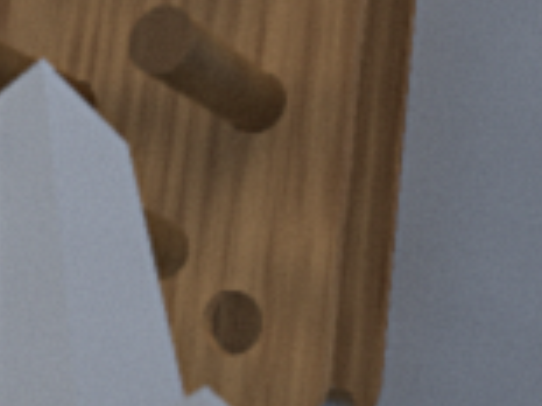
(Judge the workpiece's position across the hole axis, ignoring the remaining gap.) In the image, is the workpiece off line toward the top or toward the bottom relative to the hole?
Toward the top
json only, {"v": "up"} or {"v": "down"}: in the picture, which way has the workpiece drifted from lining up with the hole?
{"v": "up"}
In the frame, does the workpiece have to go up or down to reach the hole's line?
It has to go down in the frame.
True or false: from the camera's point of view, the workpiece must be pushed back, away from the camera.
False
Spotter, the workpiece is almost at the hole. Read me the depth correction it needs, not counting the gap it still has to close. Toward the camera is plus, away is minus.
+10.1 mm
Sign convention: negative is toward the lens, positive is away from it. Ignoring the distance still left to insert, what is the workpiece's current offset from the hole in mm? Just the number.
10.1
